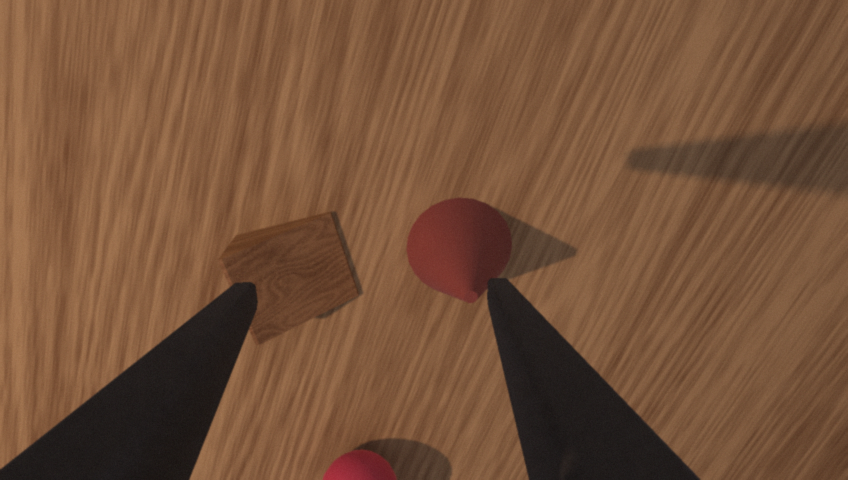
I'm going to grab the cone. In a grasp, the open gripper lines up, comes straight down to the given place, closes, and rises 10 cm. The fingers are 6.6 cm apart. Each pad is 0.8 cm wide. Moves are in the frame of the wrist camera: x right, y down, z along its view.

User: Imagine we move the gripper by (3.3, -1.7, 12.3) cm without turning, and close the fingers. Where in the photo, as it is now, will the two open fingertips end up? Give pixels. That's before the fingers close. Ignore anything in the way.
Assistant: (394, 237) and (523, 235)

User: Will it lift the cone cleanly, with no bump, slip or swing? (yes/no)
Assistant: no

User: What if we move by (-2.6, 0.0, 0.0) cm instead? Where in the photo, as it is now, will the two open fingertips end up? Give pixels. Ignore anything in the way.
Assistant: (166, 293) and (398, 289)

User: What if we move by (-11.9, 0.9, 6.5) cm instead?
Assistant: (12, 299) and (178, 296)

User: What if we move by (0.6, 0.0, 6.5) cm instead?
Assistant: (321, 278) and (483, 276)
